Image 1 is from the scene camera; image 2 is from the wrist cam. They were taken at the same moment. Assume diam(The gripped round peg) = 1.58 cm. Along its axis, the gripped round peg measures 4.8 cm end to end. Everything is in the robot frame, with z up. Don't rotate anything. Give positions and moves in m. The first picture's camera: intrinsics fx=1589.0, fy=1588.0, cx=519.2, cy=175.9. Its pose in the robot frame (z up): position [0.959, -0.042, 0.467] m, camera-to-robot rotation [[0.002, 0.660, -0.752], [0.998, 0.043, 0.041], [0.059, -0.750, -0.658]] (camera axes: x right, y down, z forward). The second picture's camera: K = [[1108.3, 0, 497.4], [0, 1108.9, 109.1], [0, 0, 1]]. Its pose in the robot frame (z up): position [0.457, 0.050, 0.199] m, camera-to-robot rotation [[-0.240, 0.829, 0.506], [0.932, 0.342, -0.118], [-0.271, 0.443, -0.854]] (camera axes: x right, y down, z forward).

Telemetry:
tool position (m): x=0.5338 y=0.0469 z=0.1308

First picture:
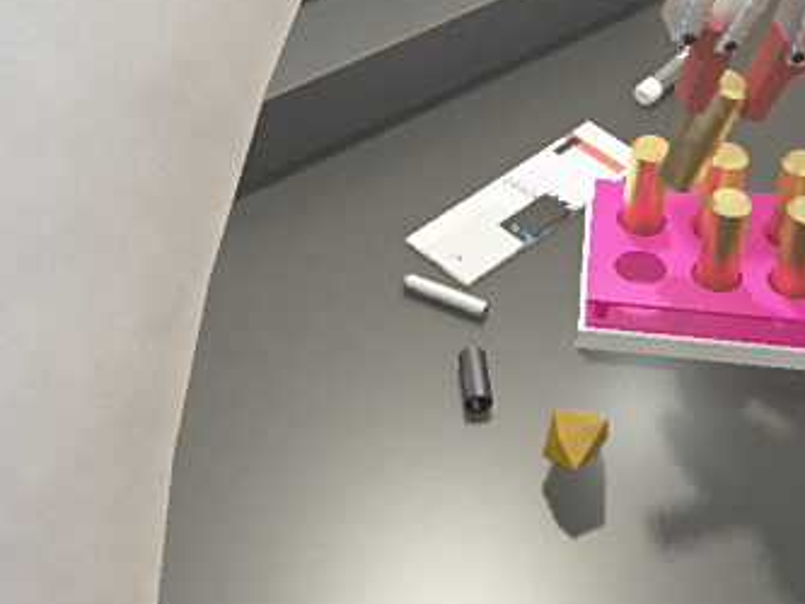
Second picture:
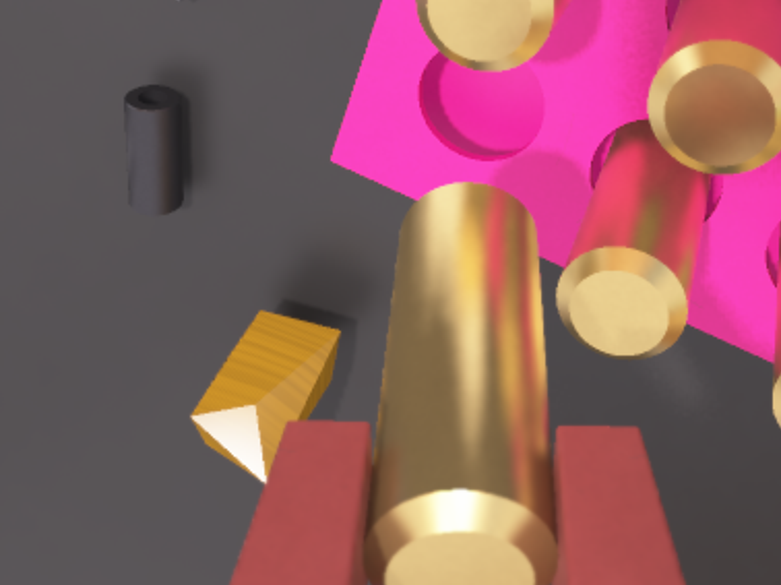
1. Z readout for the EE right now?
0.1308
